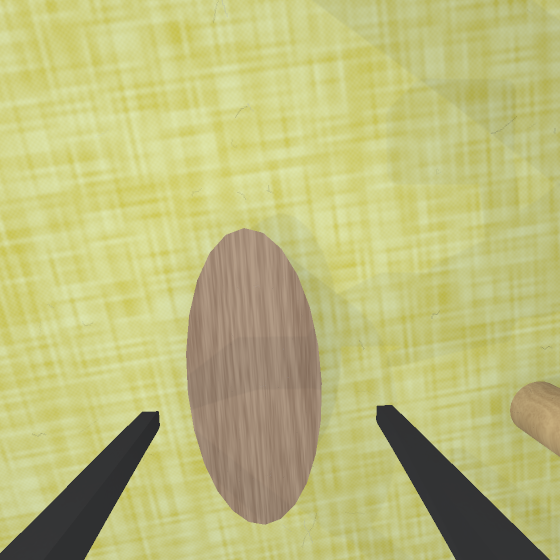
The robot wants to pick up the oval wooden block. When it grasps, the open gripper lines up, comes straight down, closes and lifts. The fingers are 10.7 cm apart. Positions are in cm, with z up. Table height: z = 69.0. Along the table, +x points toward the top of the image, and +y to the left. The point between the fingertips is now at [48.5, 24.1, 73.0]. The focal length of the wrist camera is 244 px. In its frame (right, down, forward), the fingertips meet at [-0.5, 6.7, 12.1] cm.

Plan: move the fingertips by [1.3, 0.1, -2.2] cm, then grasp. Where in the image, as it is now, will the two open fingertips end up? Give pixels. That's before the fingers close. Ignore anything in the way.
[174, 371] and [360, 368]

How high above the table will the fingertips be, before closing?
1.8 cm

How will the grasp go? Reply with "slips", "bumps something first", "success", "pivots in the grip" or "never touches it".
success

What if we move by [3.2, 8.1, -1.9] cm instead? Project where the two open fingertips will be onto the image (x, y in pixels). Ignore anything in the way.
[15, 343] and [219, 340]

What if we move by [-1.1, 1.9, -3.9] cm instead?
[157, 394] and [321, 390]

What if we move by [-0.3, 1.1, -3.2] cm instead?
[165, 387] and [337, 384]

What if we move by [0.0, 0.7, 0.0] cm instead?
[144, 419] and [362, 413]

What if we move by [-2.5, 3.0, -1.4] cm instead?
[118, 444] and [312, 438]

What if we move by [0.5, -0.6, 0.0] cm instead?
[171, 409] and [388, 403]

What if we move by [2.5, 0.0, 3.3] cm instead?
[111, 417] and [419, 409]

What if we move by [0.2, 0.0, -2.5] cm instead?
[178, 385] and [358, 381]
